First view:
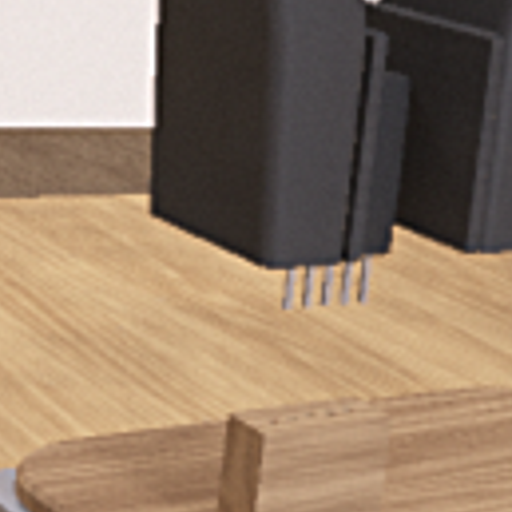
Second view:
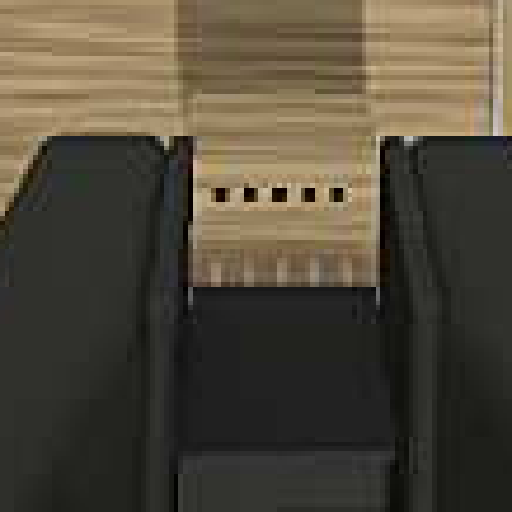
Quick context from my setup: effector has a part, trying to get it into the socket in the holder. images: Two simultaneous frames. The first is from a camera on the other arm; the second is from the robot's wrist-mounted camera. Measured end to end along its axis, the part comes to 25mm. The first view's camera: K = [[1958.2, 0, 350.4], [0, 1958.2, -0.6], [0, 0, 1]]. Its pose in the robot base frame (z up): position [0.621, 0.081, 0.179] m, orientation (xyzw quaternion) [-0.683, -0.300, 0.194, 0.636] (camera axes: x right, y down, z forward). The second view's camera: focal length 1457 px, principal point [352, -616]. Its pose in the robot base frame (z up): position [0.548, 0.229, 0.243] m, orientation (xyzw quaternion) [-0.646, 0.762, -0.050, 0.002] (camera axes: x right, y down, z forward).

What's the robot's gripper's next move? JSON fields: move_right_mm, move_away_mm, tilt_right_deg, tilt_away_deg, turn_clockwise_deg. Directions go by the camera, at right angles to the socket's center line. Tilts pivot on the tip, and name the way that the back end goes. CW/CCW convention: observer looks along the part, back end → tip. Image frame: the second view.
{"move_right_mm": 0.0, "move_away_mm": 0.2, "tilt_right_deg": 0, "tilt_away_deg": -1, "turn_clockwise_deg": 0}
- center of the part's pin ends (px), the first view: [324, 305]
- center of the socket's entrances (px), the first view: [310, 414]
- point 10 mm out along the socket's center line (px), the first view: [321, 325]
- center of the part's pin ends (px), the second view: [281, 266]
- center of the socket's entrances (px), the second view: [279, 195]
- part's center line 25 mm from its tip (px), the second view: [285, 482]
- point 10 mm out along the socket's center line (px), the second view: [280, 254]
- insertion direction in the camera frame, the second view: [-0.06, 0.08, 0.99]
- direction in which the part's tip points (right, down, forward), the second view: [-0.06, 0.07, 1.00]
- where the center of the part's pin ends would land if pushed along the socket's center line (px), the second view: [279, 193]
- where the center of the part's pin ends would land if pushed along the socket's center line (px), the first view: [311, 414]
